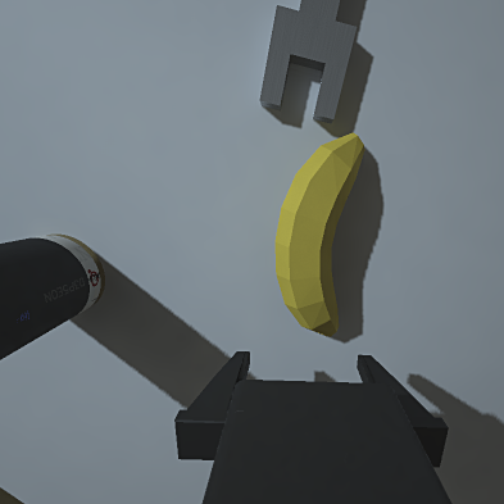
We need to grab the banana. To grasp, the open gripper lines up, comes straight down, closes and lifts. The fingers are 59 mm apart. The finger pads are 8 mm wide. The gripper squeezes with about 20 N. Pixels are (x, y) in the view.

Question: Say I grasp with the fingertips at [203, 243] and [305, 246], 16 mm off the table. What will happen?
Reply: A finger hits the banana on the way in.
